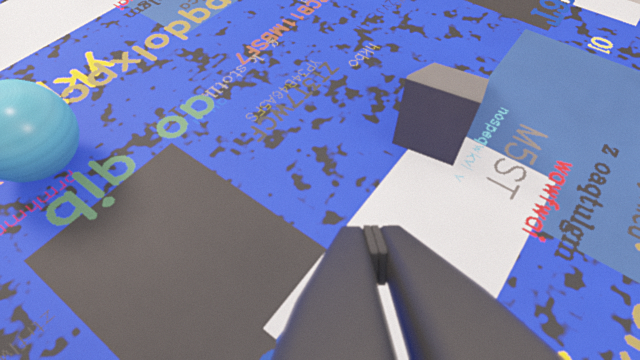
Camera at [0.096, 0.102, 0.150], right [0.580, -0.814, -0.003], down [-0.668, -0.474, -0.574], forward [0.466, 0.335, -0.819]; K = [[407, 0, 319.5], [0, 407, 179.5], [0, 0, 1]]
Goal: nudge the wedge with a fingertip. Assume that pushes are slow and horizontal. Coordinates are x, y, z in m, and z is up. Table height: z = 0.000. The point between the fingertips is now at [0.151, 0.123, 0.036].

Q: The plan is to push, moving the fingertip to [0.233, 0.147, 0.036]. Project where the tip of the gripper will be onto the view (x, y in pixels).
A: [422, 68]

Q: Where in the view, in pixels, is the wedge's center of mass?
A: [443, 103]

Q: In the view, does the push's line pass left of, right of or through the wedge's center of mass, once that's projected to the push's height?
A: Left of it

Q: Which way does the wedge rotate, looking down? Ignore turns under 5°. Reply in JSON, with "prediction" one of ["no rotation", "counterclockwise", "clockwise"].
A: {"prediction": "clockwise"}
